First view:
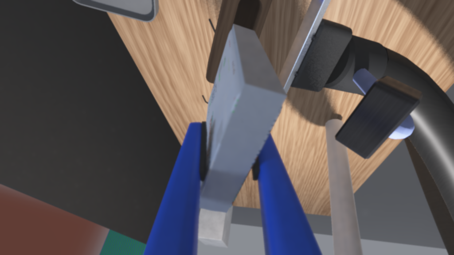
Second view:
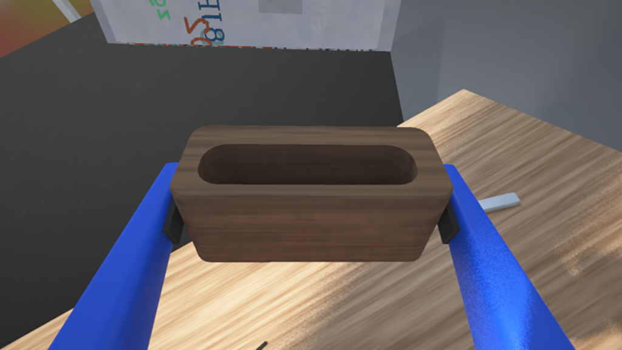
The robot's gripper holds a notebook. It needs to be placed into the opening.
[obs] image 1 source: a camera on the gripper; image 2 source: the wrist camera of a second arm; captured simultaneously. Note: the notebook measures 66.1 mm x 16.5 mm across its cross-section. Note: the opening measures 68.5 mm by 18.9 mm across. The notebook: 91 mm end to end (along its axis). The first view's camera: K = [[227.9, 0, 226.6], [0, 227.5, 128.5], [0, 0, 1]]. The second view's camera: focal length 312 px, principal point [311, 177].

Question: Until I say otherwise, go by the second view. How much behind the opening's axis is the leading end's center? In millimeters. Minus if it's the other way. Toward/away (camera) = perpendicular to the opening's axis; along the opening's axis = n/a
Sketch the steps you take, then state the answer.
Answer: The second view: leading end at [252, 35], opening at [308, 163]
The first view: leading end at [228, 74], opening at [239, 42]
Let g be the gap along the axis, d the offset away from the second view's camera, and s the offset to the right in the second view
s ≈ -14.0 mm
In the second view it looks 31.2 mm out along the axis: 0.74 g + 0.67 d + 0.06 s = 31.2
In the first view it looks -12.8 mm across the axis (right is positive): -0.9 d + 0.44 s = -12.8
Solving: g = 36.6 mm, d = 7.4 mm
Answer: 7.4

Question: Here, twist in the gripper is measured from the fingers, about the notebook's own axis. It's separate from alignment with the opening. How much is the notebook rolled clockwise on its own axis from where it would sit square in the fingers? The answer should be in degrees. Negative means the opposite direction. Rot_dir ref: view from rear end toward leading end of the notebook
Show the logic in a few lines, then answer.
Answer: Across its leading end, its midline runs from [119, 31] to [384, 38]
Square in the fingers, that would run from [106, 47] to [374, 25]
So it's rolled about 17° clockwise
Answer: 17

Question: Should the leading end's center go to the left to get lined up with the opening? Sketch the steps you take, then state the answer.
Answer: Leading end at [252, 35], opening at [308, 163]
Gap along the axis ≈ 36.8 mm
Pushed straight in, it lands at [264, 150]
Its miss has a component of 43.5 px to the left
Scale that way ≈ 3.1 px/mm
Offset = 43.5 / 3.1 = 14.0 mm
Answer: no

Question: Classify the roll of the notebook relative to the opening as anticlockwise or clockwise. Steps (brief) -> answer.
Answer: Across its leading end, its midline runs from [119, 31] to [384, 38]
Matched to the opening, that would run from [117, 32] to [384, 37]
So it's rolled about 2° clockwise
Answer: clockwise
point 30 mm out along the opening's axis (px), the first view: [242, 54]
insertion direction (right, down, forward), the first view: [-0.02, -0.58, 0.81]
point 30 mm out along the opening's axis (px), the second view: [310, 73]
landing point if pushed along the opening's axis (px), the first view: [227, 57]
